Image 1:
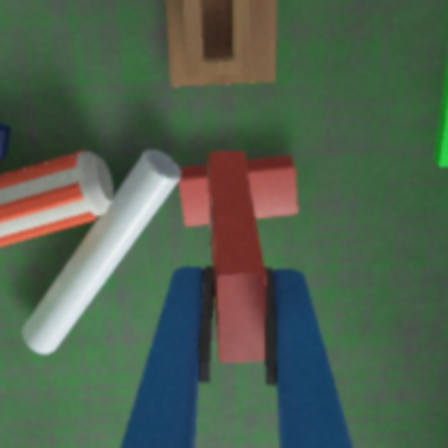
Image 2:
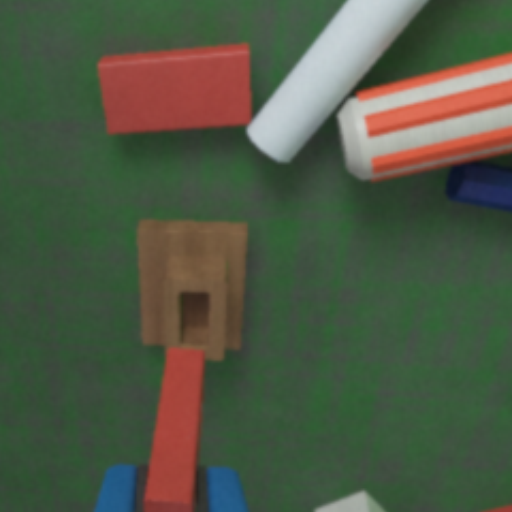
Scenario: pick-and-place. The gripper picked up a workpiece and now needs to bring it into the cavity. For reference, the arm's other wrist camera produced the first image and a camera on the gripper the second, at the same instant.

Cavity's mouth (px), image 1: [217, 26]
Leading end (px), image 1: [226, 189]
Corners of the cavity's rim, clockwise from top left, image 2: [180, 292], [209, 294], [208, 347], [180, 346]
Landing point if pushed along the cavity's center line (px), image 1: [215, 93]

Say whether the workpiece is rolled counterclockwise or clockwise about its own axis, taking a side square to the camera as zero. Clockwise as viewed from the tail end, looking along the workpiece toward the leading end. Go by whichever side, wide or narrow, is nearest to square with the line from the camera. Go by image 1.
Clockwise

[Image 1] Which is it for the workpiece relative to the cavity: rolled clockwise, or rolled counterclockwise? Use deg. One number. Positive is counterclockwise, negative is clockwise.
-1
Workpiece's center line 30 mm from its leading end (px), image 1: [237, 288]

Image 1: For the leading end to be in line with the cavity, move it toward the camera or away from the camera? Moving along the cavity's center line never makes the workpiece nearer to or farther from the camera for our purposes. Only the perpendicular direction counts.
Toward

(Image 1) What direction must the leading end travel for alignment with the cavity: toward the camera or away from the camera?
Toward
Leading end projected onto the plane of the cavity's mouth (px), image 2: [199, 262]
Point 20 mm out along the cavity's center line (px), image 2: [189, 366]
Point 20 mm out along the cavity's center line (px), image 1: [221, 54]
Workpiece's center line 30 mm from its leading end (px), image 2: [172, 501]
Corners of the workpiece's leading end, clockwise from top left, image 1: [207, 152], [244, 150], [244, 224], [209, 225]

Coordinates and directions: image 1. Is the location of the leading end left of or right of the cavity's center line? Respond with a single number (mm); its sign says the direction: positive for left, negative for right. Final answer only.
3.0

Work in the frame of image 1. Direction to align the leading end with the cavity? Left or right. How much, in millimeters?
Right, 3.0 mm
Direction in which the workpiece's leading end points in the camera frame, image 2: [0.14, -0.55, 0.83]

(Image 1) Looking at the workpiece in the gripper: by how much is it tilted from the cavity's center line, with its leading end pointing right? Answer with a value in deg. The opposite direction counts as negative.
0

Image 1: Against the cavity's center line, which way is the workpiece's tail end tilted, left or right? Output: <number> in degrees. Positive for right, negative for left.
0
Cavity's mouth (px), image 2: [194, 321]
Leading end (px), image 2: [185, 382]
